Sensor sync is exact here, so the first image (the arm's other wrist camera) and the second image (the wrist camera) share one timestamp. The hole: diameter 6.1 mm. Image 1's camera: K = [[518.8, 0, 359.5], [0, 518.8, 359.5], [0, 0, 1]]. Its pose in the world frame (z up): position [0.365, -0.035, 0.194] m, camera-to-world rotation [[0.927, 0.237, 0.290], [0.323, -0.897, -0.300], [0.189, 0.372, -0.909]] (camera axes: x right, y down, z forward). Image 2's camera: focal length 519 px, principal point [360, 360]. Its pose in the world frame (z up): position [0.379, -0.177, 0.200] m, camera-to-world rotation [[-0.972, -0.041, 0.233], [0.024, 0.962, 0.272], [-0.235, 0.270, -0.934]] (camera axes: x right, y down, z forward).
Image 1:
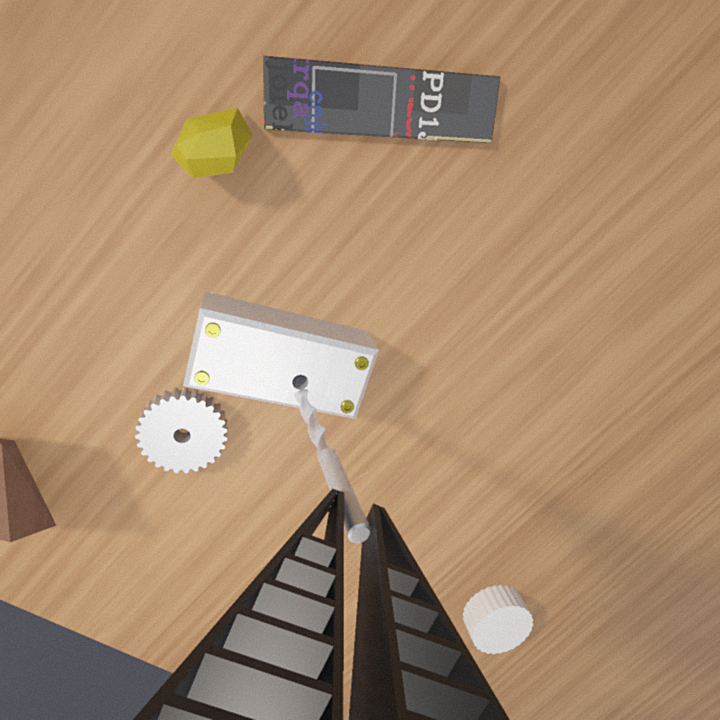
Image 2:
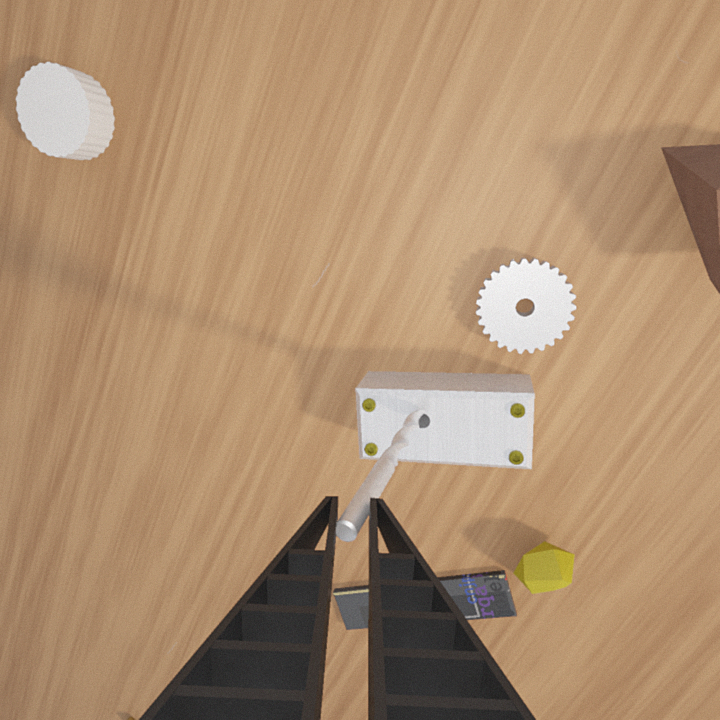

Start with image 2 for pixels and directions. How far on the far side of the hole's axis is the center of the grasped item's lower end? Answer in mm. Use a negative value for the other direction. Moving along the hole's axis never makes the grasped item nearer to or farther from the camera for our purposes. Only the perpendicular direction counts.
-2.8
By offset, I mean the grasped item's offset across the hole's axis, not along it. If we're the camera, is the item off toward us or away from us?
toward us
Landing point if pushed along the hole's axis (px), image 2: [418, 412]
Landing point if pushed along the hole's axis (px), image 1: [300, 391]
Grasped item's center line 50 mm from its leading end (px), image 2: [376, 481]
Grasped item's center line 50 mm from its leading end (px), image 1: [334, 473]
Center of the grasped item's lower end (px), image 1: [301, 392]
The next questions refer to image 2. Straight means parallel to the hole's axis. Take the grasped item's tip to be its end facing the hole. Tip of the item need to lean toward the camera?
No
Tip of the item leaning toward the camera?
Yes
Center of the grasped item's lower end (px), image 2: [418, 413]
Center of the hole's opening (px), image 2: [422, 420]
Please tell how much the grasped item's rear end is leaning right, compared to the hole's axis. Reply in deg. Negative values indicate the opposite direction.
-5
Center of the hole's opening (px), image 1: [300, 382]
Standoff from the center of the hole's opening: 1.6 mm
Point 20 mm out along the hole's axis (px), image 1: [305, 407]
